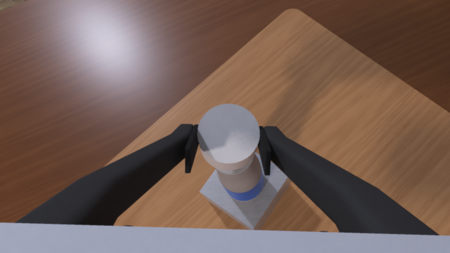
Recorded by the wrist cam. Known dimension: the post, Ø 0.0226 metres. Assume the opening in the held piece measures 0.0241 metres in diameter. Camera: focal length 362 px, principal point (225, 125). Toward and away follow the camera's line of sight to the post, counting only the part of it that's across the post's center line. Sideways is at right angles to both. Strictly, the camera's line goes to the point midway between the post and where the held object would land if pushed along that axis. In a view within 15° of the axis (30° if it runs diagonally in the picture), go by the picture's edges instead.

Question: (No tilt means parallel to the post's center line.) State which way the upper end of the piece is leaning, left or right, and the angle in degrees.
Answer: Right, 6 degrees
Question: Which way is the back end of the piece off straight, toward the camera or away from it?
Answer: Toward the camera, by 8°.
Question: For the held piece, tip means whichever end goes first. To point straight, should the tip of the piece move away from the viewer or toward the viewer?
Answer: toward
